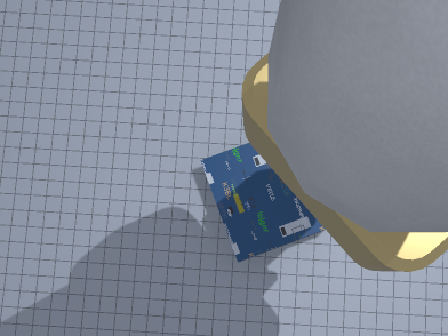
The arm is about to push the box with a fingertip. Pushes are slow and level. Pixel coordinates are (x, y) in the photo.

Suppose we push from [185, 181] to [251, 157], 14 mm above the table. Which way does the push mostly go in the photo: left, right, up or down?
right

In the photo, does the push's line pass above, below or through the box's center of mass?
Above it

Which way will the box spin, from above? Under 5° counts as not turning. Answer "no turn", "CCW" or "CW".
CW
